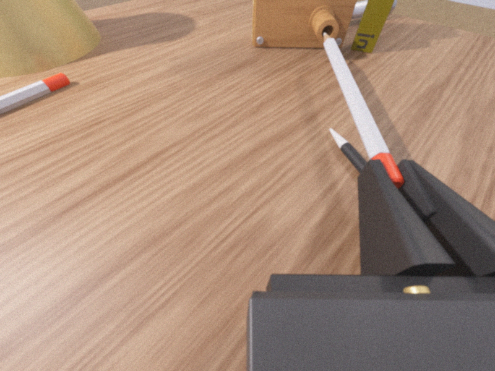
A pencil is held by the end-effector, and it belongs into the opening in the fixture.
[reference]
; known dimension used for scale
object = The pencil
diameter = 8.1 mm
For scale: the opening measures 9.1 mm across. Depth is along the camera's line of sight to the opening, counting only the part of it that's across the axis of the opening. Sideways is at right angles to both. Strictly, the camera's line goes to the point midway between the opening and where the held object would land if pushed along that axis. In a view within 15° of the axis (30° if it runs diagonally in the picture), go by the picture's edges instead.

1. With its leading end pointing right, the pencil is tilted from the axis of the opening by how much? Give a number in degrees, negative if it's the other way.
1
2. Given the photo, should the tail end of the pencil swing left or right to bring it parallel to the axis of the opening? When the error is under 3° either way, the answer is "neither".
neither
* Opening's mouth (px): (327, 31)
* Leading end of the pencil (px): (324, 33)
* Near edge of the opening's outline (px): (324, 26)
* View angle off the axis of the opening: 24°
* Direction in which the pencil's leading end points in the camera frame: [0.03, -0.81, 0.59]
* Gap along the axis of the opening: 1.9 mm
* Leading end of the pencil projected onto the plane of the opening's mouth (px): (324, 32)
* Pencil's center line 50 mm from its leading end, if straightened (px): (340, 63)
